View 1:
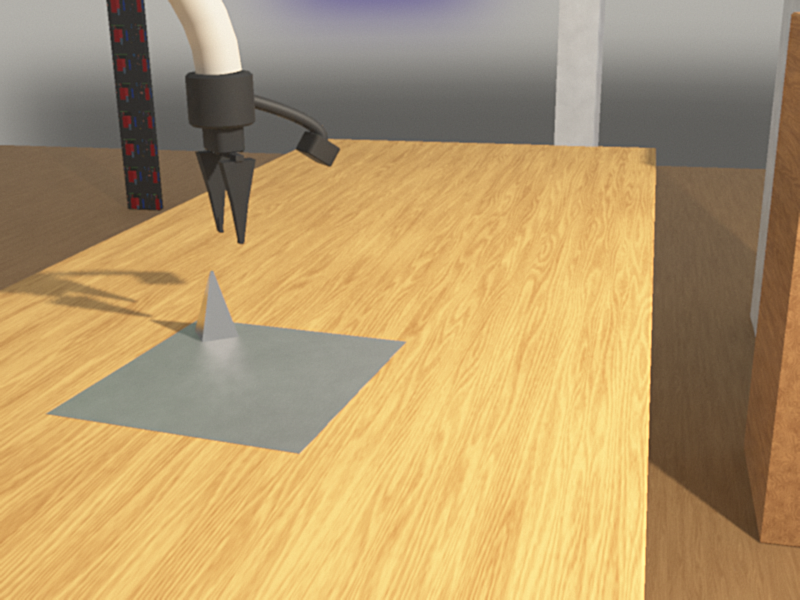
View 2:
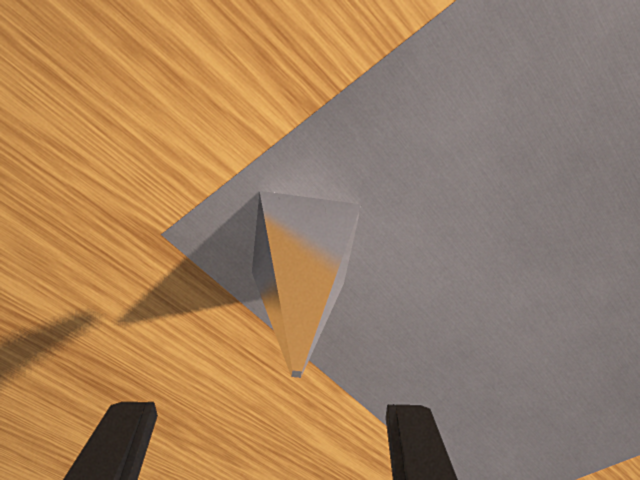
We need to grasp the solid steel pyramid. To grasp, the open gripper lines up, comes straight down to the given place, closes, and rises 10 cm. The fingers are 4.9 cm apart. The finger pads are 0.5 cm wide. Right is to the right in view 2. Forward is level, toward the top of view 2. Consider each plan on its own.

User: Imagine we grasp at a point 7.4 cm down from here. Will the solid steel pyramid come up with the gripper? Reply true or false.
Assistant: false

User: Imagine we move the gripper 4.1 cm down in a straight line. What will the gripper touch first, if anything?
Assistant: Nothing

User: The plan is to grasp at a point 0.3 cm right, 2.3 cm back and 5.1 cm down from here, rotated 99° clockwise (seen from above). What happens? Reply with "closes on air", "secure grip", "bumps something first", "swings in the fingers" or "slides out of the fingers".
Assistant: secure grip

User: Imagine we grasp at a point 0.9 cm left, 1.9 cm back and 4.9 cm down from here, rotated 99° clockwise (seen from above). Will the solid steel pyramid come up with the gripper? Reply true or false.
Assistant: false

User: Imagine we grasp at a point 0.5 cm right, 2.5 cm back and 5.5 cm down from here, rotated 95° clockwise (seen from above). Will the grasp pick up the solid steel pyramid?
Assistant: Yes

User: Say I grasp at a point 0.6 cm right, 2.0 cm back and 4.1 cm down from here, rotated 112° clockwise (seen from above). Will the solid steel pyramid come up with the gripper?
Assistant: Yes.

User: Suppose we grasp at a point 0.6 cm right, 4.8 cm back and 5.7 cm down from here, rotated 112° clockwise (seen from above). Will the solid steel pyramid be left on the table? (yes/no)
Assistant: yes
